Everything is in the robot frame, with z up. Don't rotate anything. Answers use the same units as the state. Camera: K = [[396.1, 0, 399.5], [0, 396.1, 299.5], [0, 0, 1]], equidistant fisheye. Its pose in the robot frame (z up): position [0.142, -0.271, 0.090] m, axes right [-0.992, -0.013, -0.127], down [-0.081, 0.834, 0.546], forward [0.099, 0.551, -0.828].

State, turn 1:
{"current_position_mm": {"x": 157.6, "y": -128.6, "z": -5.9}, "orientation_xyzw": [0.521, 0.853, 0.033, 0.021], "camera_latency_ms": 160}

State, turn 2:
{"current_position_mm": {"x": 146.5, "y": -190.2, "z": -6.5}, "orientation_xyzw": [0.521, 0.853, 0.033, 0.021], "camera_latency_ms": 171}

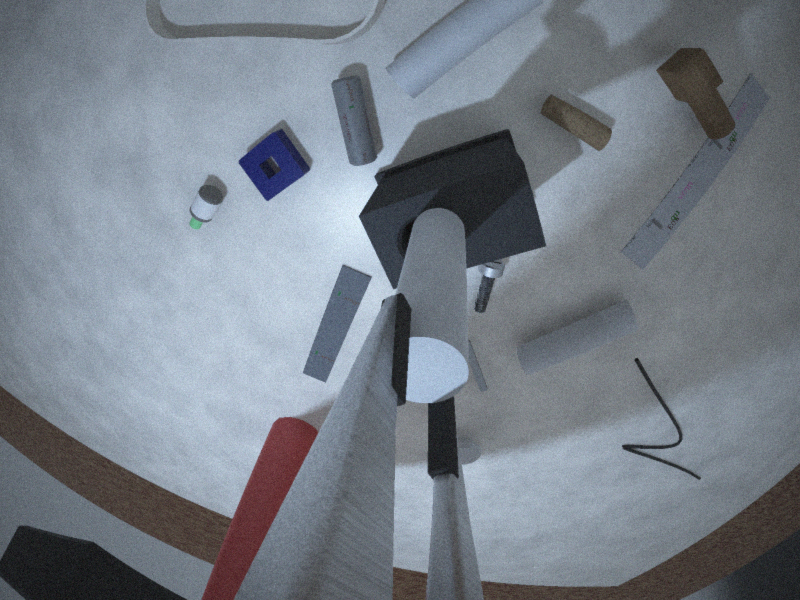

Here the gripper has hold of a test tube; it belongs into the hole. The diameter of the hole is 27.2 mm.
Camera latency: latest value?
171 ms

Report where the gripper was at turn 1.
{"x": 157.6, "y": -128.6, "z": -5.9}

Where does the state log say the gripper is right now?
{"x": 146.5, "y": -190.2, "z": -6.5}
